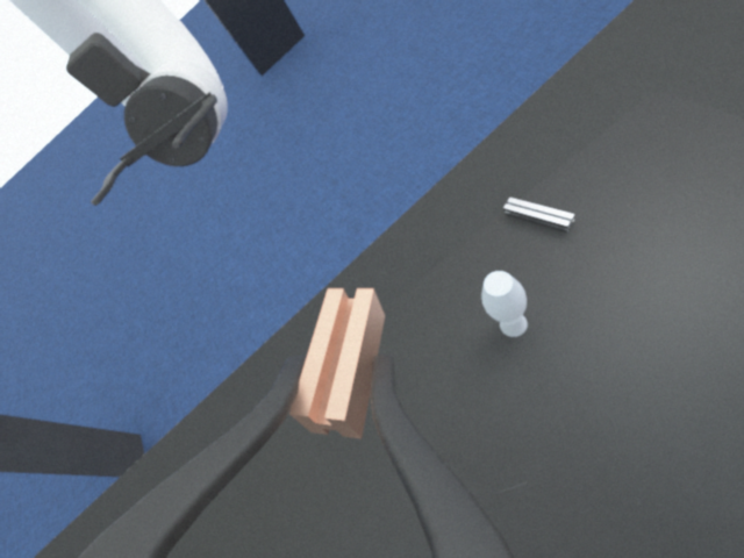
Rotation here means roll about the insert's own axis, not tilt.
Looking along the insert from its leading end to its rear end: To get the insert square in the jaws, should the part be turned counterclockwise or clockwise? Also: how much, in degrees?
Counterclockwise, 13 degrees
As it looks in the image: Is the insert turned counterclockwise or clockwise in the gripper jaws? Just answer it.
Counterclockwise
